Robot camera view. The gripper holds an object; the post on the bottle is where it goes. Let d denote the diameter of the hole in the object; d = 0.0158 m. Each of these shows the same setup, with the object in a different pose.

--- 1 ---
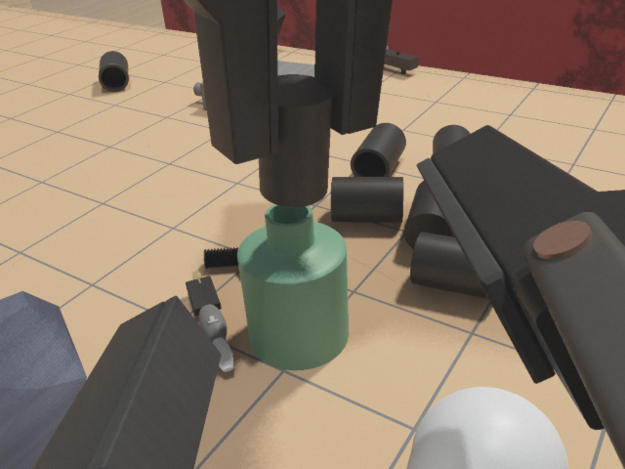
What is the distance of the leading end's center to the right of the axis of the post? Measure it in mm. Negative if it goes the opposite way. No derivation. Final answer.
2.0
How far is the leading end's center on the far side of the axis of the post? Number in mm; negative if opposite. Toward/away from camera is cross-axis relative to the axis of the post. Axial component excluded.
-3.9
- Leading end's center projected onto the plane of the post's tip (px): x=296, y=219
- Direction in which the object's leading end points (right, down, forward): [-0.03, 0.79, 0.61]

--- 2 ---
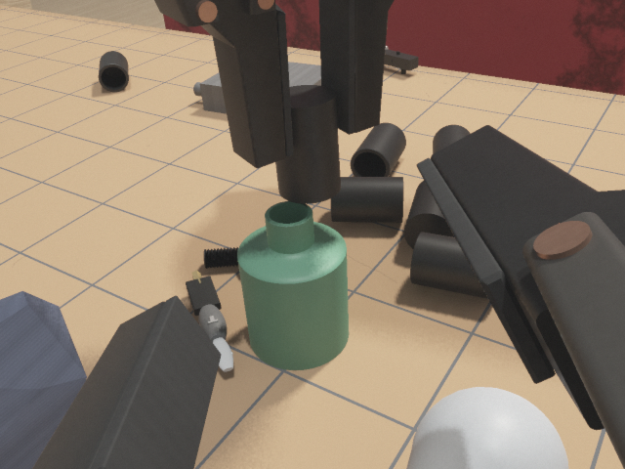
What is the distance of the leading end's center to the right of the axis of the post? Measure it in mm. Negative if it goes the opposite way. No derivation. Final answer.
7.0
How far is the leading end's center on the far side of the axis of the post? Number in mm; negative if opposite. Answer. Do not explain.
10.5
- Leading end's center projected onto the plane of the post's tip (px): x=310, y=193
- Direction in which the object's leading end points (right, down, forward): [0.07, 0.85, 0.52]

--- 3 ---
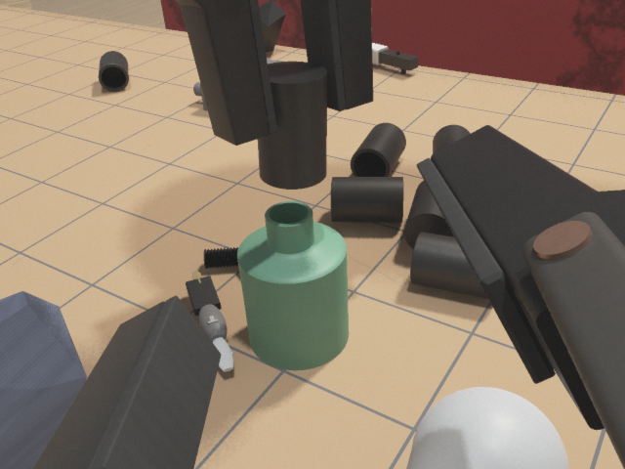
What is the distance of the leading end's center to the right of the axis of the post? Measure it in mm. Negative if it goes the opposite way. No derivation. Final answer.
2.2
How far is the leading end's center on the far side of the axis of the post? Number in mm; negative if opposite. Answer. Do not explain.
1.3
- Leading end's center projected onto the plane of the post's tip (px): x=295, y=210
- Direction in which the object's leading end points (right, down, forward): [0.01, 0.85, 0.53]

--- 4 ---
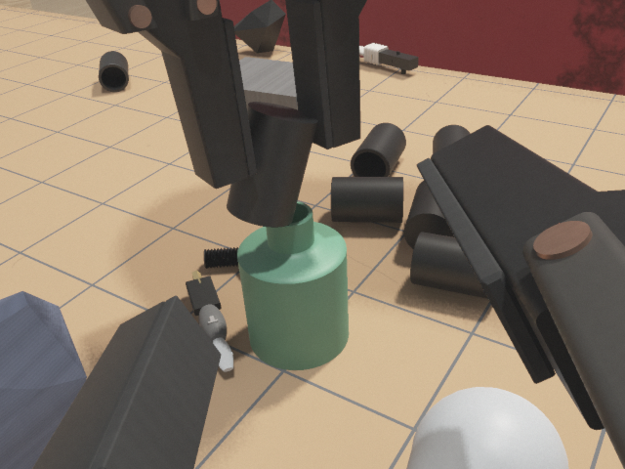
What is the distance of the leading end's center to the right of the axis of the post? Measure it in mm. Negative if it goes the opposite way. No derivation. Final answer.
-8.6
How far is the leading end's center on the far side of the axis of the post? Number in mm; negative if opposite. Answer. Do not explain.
-4.6
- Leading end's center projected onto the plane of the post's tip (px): x=260, y=223
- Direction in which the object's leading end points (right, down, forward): [-0.25, 0.90, 0.36]

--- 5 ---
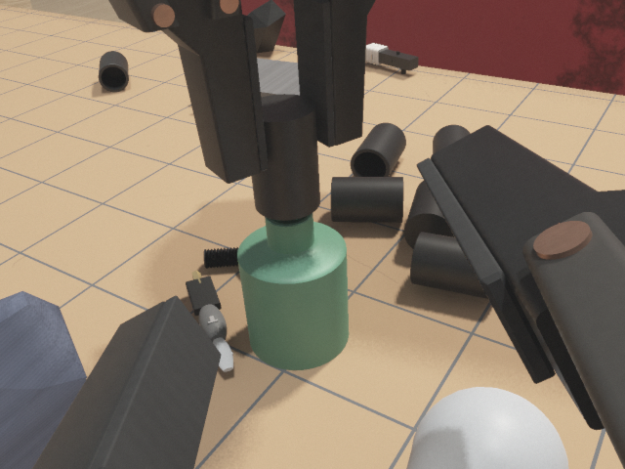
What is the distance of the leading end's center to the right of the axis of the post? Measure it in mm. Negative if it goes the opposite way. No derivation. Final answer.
0.0
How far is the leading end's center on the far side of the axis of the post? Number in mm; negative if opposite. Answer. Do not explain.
0.0
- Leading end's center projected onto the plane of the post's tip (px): x=288, y=212
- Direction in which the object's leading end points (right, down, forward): [0.05, 0.83, 0.56]
